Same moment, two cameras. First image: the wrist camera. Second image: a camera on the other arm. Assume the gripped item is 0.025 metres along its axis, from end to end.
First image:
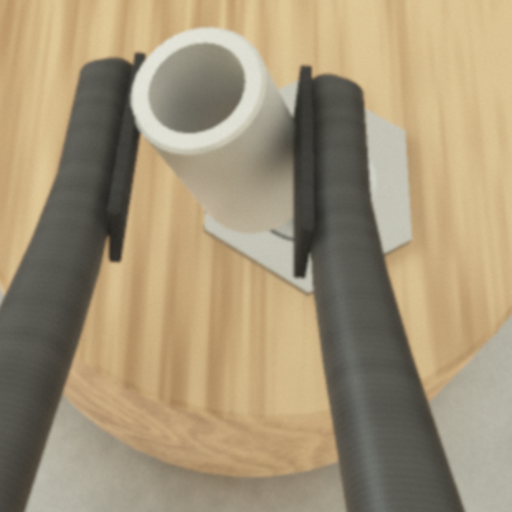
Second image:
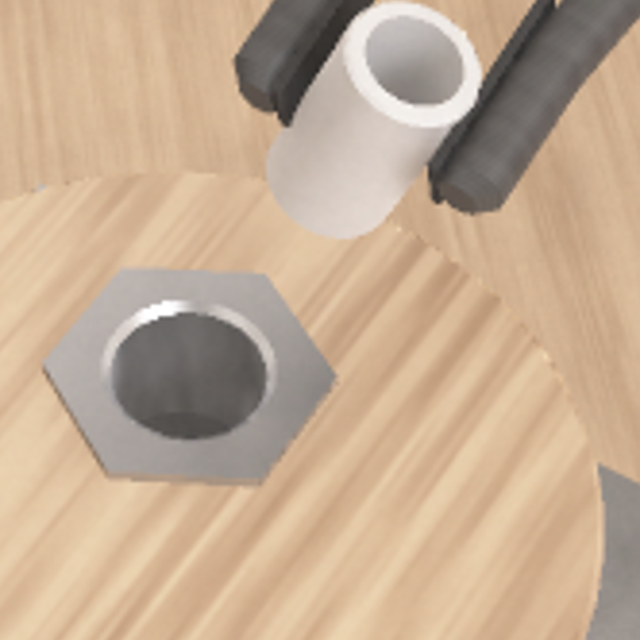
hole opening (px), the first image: x=307, y=178
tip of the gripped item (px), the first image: x=255, y=175
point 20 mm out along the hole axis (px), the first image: x=322, y=122
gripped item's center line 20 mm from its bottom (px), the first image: x=209, y=106
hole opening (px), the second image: x=188, y=369
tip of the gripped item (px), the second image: x=329, y=178
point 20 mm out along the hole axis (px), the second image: x=194, y=267
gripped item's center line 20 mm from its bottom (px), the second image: x=397, y=84
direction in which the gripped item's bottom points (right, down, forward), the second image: [-0.23, 0.40, 0.89]
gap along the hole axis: 29.6 mm
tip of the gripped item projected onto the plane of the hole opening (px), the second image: x=310, y=336
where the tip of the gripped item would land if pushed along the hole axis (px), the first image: x=242, y=252
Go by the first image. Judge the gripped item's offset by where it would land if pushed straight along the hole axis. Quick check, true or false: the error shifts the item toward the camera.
True
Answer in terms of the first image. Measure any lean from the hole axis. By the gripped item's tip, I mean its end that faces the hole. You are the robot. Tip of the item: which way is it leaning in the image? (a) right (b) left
a
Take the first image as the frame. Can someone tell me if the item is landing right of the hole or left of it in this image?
It's landing left of it.
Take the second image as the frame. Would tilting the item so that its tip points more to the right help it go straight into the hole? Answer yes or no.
yes
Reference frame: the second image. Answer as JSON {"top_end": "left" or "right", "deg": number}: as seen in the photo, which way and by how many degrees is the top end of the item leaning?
{"top_end": "right", "deg": 16.6}
